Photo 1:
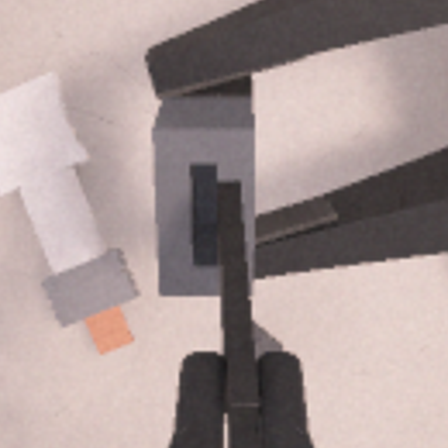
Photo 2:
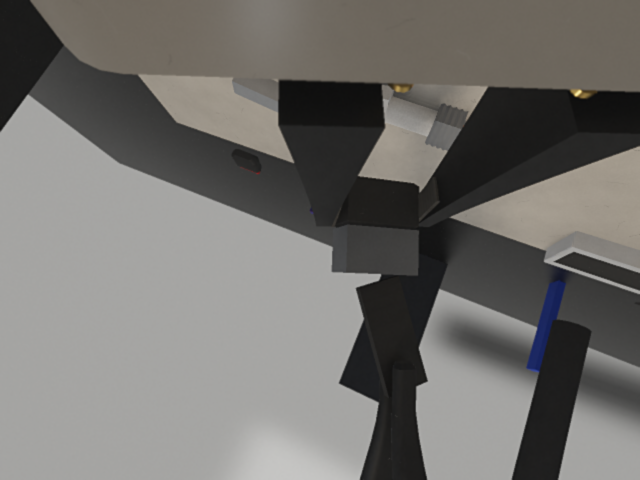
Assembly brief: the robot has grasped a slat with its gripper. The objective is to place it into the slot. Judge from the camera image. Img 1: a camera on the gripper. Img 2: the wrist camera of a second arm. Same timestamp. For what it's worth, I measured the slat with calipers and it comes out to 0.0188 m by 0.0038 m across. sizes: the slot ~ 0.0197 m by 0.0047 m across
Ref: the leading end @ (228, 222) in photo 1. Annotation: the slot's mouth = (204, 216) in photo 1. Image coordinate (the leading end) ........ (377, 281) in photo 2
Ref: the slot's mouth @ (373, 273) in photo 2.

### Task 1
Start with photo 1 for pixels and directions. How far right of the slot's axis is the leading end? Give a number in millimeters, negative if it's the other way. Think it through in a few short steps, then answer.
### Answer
Leading end at (228, 222), slot at (204, 216)
Gap along the axis ≈ 3.1 mm
Pushed straight in, it lands at (228, 214)
Its miss has a component of 23.7 px right
Scale that way ≈ 5.69 px/mm
Offset = 23.7 / 5.69 = 4.2 mm
=> +4.2
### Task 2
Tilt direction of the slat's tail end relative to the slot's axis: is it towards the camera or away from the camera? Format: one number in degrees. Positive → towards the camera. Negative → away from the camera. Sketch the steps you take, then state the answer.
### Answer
Leading end at (228, 222)
30 mm back along its center line: (237, 358)
If it were straight, that would be at (225, 311)
The difference has a component of 50.6 px away from the camera
At about 5.87 px/mm, that's 50.6 / 5.87 = 8.6 mm
Its tail end leans asin(8.6 / 30) = 17° that way, so its leading end points towards the camera
=> -17
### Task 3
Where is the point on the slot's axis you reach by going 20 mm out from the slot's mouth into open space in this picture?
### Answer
(199, 270)
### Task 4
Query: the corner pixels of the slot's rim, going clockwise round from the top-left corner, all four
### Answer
(190, 164), (217, 164), (218, 266), (192, 266)
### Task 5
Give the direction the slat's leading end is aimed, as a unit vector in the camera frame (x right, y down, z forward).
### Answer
[-0.06, -0.62, 0.78]
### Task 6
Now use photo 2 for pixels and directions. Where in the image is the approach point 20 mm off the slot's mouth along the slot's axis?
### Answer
(372, 321)
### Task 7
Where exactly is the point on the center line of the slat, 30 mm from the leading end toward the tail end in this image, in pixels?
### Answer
(396, 352)
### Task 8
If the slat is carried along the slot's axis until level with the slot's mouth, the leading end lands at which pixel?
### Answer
(377, 274)
